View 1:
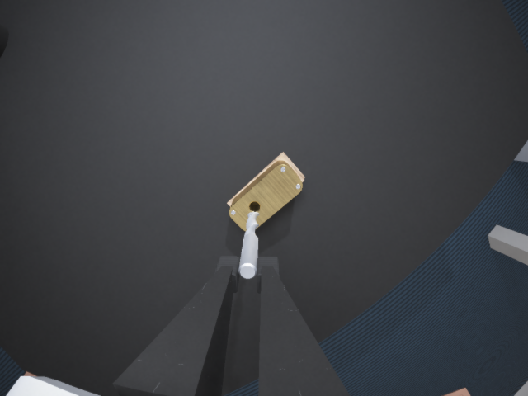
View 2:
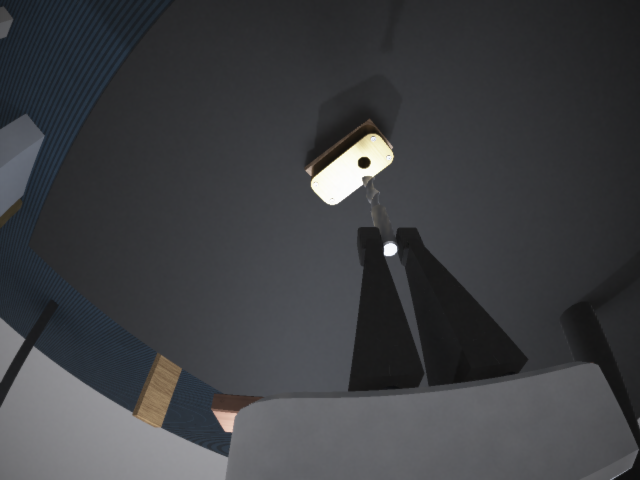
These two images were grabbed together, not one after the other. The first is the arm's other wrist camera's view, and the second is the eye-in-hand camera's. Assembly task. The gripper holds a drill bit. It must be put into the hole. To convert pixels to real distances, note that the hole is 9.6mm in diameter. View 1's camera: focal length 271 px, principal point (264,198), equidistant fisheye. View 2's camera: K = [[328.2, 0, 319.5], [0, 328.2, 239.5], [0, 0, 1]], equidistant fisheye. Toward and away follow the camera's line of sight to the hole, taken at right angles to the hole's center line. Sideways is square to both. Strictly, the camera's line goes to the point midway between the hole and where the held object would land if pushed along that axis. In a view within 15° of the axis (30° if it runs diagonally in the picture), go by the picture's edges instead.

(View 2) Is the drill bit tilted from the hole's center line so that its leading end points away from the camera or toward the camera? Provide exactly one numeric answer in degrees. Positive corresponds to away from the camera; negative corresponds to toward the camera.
0

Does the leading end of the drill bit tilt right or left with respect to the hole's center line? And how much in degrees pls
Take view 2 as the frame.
0 deg

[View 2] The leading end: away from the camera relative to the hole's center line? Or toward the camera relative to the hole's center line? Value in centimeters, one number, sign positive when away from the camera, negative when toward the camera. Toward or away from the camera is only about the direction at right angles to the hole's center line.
0.19
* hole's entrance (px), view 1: (254,207)
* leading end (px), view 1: (253,214)
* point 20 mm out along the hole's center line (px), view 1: (253,214)
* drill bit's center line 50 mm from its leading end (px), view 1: (250,241)
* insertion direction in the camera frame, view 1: [0.00, -0.27, 0.96]
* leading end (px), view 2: (368,178)
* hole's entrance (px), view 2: (364,162)
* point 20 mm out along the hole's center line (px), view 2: (367,172)
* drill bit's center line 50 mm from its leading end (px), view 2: (378,212)
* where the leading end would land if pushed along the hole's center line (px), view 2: (363,165)
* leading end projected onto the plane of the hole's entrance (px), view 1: (254,204)

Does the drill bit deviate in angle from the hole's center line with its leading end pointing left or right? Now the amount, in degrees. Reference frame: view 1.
0 deg
